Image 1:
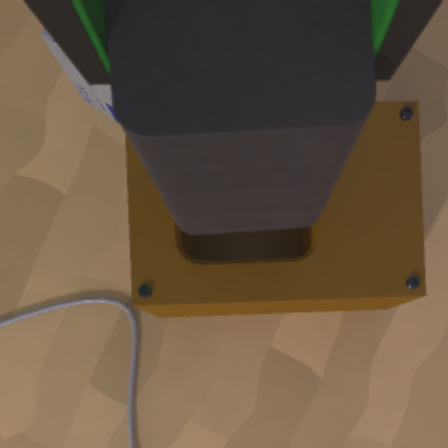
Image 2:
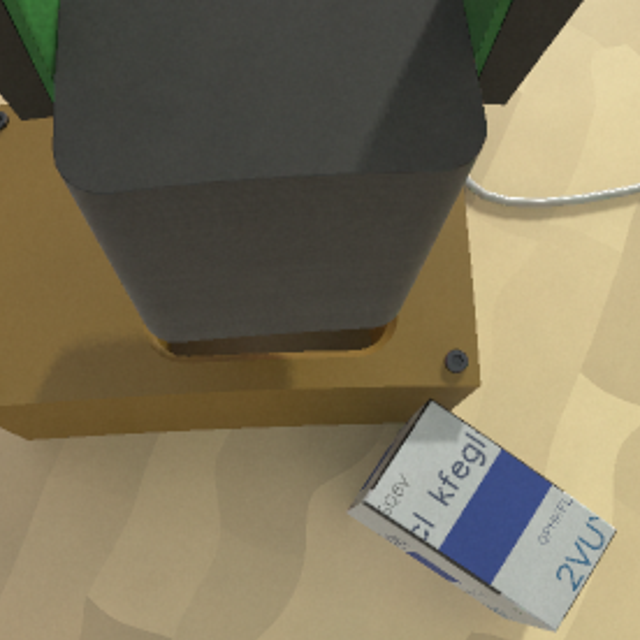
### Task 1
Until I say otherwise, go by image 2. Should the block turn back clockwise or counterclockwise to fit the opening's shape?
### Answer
clockwise

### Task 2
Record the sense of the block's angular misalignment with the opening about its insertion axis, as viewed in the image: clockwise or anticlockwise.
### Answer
anticlockwise

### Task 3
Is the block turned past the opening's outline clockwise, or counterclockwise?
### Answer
counterclockwise

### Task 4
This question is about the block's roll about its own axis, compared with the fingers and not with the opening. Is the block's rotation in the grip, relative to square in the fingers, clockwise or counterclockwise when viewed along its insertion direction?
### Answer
Counterclockwise

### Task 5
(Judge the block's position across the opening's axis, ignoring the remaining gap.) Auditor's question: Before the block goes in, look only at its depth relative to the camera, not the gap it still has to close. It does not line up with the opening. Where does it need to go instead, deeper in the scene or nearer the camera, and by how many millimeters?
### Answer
Deeper in the scene, 3 mm

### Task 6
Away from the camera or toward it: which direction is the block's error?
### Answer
Toward the camera.

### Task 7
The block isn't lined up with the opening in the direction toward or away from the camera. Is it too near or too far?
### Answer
Too near
